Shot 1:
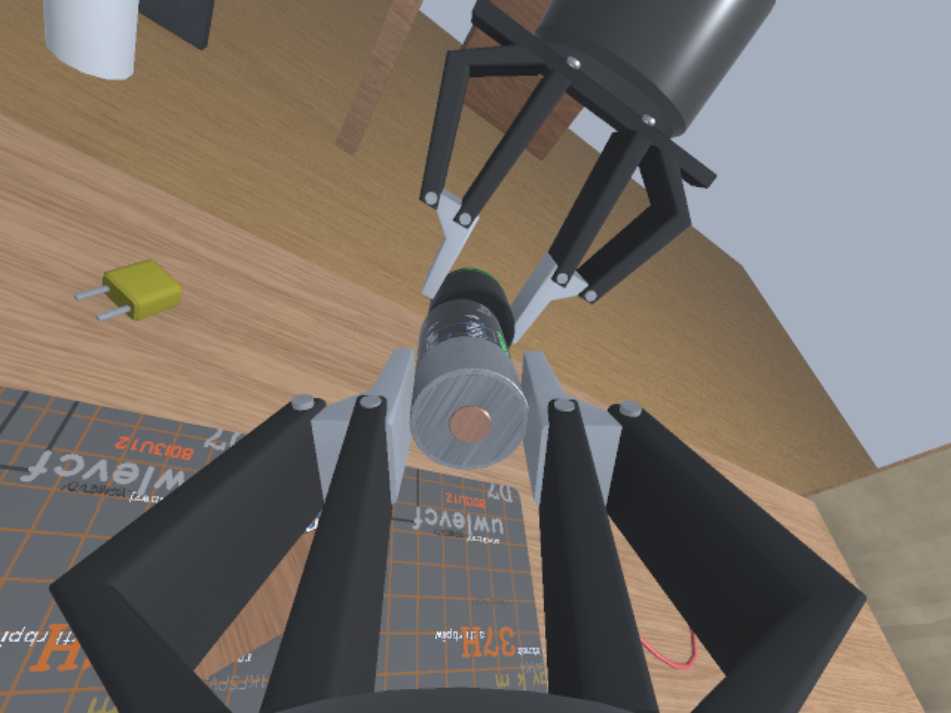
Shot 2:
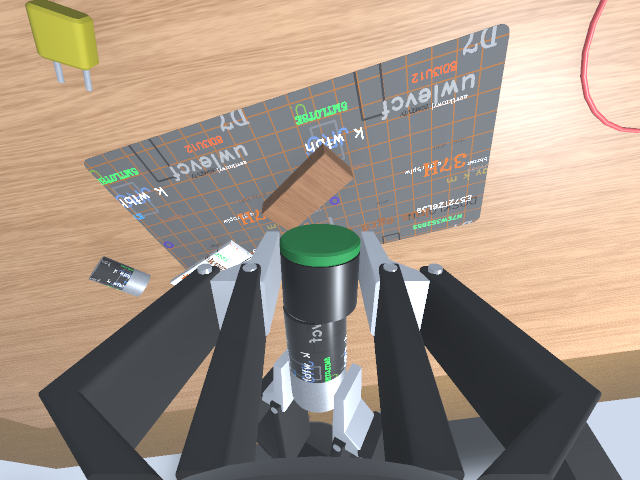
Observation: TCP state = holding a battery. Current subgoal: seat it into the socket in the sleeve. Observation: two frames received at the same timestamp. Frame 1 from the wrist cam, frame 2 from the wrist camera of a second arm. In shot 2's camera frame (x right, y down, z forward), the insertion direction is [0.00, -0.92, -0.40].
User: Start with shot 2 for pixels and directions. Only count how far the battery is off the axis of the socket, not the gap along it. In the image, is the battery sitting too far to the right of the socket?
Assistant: No
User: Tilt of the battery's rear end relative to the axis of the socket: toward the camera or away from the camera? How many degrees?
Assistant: 0°
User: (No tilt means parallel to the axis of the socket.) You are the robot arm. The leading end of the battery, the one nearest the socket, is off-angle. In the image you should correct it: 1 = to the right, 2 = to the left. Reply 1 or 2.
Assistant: 1
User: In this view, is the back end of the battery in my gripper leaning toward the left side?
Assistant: No
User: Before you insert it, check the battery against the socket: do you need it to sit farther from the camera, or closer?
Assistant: Closer
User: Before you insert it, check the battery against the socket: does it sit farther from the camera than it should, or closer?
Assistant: Farther
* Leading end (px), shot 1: (460, 338)
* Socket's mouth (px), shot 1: (470, 329)
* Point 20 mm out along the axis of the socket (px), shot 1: (472, 348)
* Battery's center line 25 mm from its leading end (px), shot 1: (463, 365)
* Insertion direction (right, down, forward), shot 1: [-0.04, -0.40, 0.91]
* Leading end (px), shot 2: (314, 303)
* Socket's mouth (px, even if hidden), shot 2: (320, 299)
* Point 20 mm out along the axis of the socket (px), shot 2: (320, 331)
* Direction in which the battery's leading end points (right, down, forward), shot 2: [-0.04, -0.92, -0.40]
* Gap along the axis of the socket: 4.9 mm
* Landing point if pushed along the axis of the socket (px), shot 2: (314, 295)
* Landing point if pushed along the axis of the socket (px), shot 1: (460, 334)
